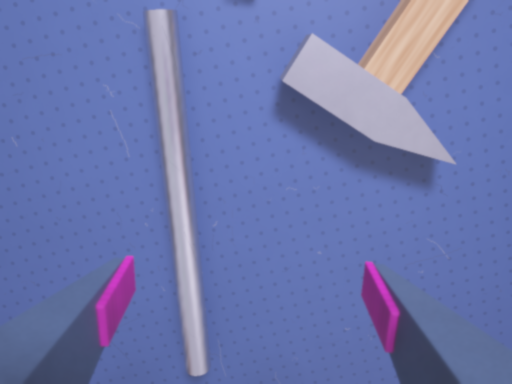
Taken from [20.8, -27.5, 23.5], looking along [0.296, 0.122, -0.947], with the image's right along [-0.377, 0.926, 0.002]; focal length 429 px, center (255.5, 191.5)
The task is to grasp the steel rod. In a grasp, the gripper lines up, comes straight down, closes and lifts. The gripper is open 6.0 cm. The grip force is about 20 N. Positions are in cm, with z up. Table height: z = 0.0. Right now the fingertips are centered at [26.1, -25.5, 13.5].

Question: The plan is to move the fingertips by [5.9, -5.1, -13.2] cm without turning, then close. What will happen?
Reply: A finger hits the steel rod on the way in.

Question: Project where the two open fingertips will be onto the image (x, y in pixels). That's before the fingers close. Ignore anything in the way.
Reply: [81, 213] and [184, 216]

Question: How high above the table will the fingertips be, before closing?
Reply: 0.4 cm
